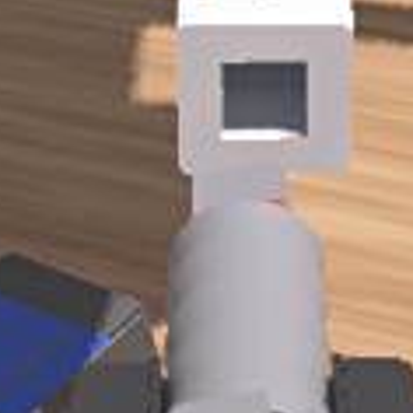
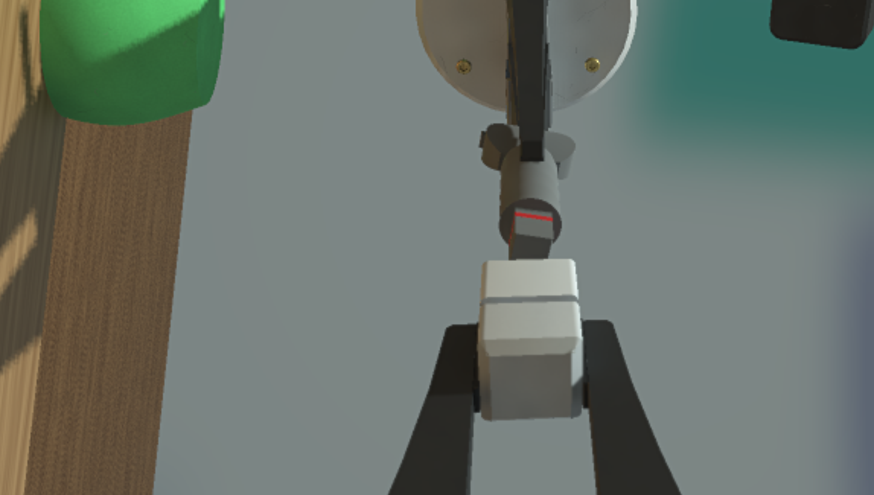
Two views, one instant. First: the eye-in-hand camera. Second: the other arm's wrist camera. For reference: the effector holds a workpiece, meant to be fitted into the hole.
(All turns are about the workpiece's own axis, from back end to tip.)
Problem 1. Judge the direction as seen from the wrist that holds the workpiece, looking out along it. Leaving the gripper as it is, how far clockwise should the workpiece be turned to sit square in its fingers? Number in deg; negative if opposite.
12

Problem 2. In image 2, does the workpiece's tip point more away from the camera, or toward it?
toward

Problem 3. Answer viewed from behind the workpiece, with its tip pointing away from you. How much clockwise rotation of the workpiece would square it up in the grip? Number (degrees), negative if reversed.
12
